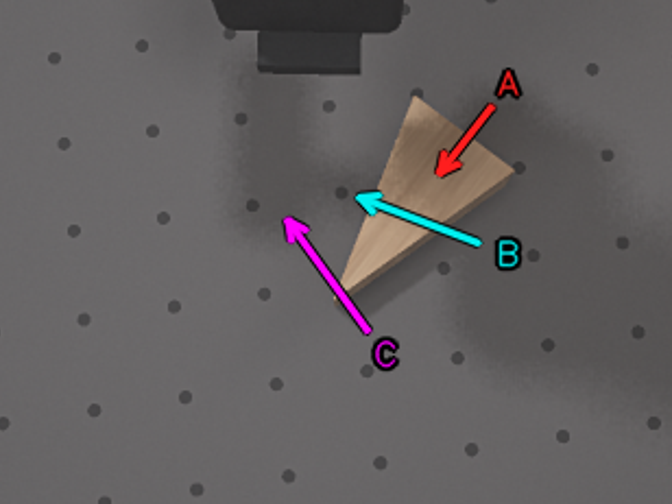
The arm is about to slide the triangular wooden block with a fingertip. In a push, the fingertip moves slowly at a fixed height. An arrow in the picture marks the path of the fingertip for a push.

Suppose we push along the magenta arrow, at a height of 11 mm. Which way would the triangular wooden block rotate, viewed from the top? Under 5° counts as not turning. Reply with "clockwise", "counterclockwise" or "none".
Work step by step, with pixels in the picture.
The push goes from (367, 330) to (288, 220).
In the picture, it goes mostly up.
The center of mass is at (419, 195).
The push's line passes left of the center of mass.
Pushing up, left of the center of mass, turns it clockwise.
Answer: clockwise
